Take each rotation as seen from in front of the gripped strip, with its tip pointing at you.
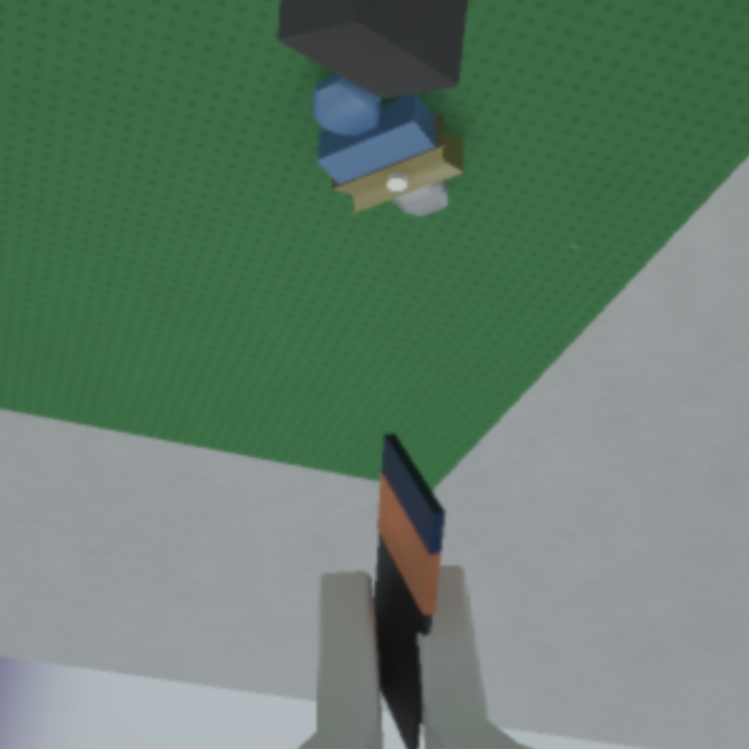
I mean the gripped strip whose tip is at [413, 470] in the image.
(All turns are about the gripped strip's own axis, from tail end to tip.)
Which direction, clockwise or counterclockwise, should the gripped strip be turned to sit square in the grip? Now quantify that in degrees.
17 degrees clockwise
